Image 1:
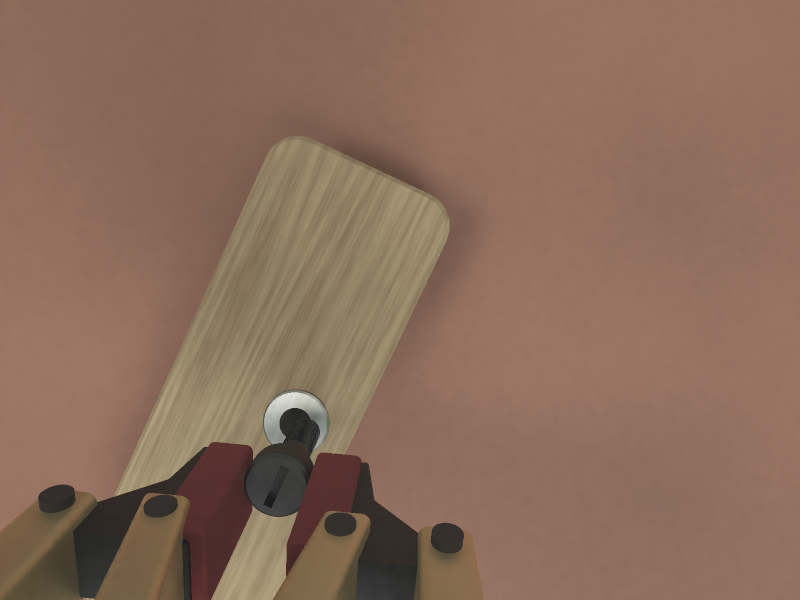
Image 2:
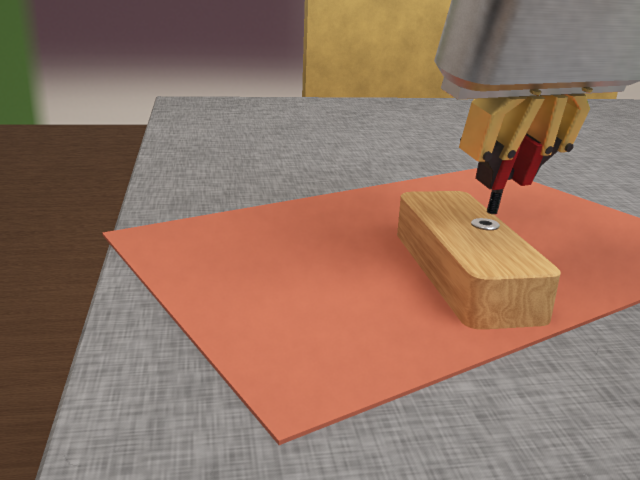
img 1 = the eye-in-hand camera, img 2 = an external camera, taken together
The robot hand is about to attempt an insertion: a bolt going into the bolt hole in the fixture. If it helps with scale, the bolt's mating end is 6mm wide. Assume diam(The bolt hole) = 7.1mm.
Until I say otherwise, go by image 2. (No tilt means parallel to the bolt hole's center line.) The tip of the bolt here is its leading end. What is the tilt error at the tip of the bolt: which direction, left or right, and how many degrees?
Left, 5°
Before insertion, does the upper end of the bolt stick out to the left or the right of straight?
right
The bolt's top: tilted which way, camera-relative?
Toward the camera.
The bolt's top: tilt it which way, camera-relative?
Away from the camera.
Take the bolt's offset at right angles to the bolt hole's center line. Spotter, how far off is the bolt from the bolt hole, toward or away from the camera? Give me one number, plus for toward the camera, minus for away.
-2.7 mm
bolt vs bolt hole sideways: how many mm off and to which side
2.3 mm, right
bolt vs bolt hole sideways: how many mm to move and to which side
2.3 mm, left
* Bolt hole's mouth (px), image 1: (295, 423)
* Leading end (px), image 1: (306, 431)
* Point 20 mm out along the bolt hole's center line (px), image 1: (270, 451)
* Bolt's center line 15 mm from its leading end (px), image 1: (290, 460)
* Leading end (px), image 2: (491, 212)
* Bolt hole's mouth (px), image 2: (485, 222)
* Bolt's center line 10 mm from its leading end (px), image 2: (496, 194)
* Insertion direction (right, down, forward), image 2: [-0.04, 0.92, 0.39]
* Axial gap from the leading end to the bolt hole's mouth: 5.2 mm
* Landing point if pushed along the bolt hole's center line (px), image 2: (490, 221)
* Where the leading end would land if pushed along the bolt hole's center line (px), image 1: (311, 424)
